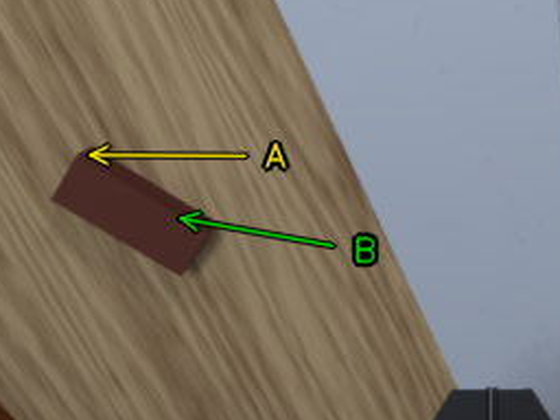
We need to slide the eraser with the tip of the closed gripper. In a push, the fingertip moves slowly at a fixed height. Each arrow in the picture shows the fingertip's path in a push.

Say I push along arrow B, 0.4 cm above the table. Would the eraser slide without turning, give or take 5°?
Yes.
